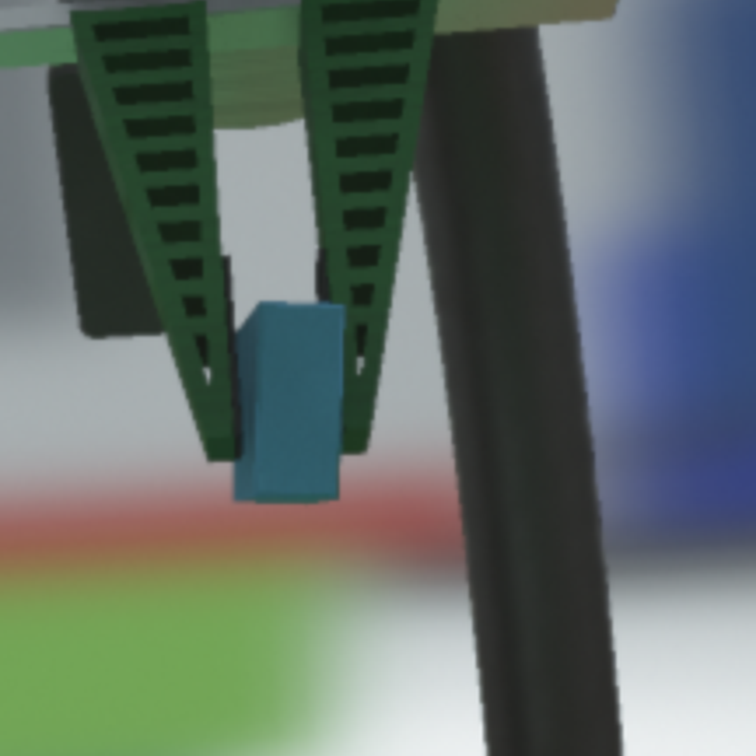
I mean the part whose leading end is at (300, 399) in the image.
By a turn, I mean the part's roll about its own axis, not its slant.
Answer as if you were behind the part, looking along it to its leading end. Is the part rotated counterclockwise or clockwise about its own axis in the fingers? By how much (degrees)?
5° counterclockwise
